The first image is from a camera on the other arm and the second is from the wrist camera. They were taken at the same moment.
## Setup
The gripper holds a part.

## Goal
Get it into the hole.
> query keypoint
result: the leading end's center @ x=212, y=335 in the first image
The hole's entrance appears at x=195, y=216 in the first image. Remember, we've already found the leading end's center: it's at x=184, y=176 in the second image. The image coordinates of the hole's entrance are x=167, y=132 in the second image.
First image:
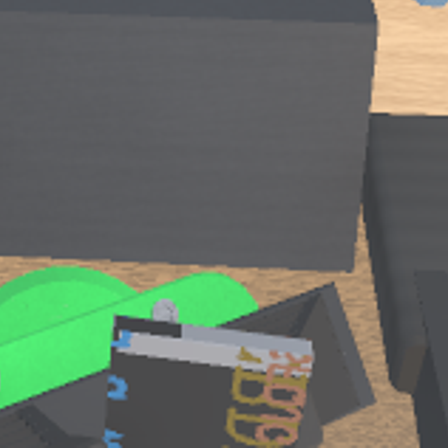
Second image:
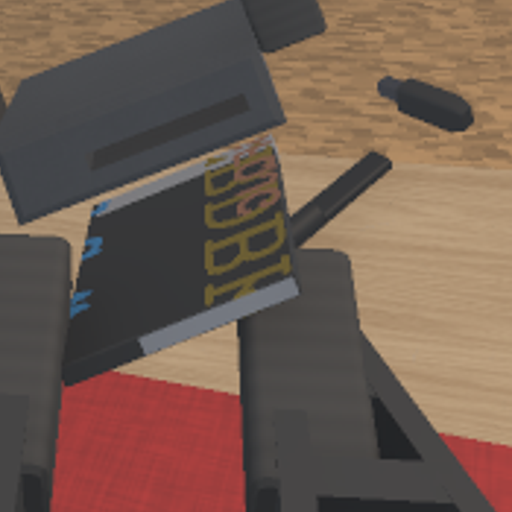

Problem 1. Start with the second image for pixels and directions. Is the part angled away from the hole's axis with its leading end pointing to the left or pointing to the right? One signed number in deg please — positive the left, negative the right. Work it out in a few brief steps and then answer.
Leading end at x=184, y=176
30 mm back along its center line: x=179, y=319
If it were straight, that would be at x=189, y=296
The difference has a component of 11.0 px to the left
At about 10.56 px/mm, that's 11.0 / 10.56 = 1.0 mm
Its tail end leans asin(1.0 / 30) = 2° that way, so its leading end points to the right
So: -2

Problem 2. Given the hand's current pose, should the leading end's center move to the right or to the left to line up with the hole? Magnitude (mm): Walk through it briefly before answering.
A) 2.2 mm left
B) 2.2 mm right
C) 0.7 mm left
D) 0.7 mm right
Leading end at x=184, y=176, hole at x=167, y=132
Gap along the axis ≈ 19.2 mm
Pushed straight in, it lands at x=182, y=126
Its miss has a component of 15.4 px to the right
Scale that way ≈ 7.02 px/mm
Offset = 15.4 / 7.02 = 2.2 mm
So: A

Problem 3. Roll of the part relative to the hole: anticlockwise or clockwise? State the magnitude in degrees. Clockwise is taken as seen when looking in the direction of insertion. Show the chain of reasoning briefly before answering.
Across its leading end, its midline runs from x=96, y=212 to x=274, y=140
Matched to the hole, that would run from x=94, y=209 to x=275, y=144
So it's rolled about 2° anticlockwise
So: anticlockwise, 2°

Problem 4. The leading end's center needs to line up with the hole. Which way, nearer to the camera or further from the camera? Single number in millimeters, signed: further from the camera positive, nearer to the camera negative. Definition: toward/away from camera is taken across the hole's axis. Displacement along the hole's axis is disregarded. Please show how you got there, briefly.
The second image: leading end at x=184, y=176, hole at x=167, y=132
The first image: leading end at x=212, y=335, hole at x=195, y=216
Let g be the gap along the axis, d the offset away from the second image's camera, and s the offset to the right in the second image
s ≈ 2.2 mm
In the second image it looks 5.1 mm out along the axis: 0.31 g + 0.95 d - 0.02 s = 5.1
In the first image it looks 12.0 mm out along the axis: 0.63 g - 0.72 d - 0.3 s = 12.0
Solving: g = 19.1 mm, d = -0.8 mm
So: +0.8

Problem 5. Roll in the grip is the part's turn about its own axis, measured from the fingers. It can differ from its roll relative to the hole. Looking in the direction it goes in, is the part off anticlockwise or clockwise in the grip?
anticlockwise

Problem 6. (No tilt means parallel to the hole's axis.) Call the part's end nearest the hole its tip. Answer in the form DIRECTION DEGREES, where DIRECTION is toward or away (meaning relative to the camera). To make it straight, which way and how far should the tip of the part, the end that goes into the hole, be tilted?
away 4

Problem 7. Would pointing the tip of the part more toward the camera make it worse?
Yes
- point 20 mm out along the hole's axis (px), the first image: x=192, y=338
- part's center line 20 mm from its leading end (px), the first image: x=198, y=433
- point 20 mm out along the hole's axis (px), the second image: x=167, y=186
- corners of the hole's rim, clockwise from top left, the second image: x=84, y=154, x=243, y=92, x=250, y=110, x=90, y=172
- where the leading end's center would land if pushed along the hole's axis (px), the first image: x=216, y=218
